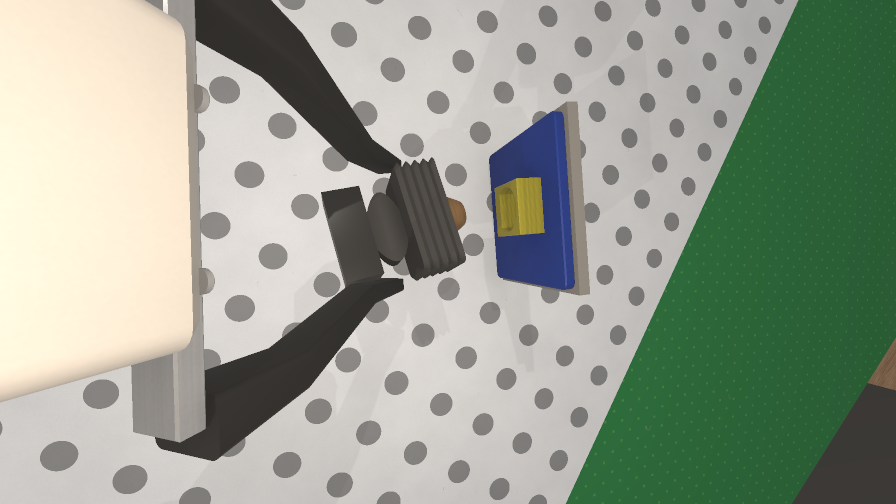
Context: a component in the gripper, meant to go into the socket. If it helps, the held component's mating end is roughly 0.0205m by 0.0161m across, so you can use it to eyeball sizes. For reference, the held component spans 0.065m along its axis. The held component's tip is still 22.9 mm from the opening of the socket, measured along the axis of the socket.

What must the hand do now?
Swing the component's tail end 9° toward the top of the picture and 7° away from the viewer, pivoting on its tip. Roll it 13° clockwise, as seen from its tail end. Shift the component 7.0 mm toward the viewer. Then push it straight in.
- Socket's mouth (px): (506, 209)
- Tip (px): (460, 213)
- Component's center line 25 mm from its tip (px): (415, 223)
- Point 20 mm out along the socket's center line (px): (470, 211)
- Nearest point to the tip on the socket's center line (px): (464, 211)
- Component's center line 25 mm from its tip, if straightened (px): (413, 215)
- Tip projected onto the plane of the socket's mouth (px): (500, 211)
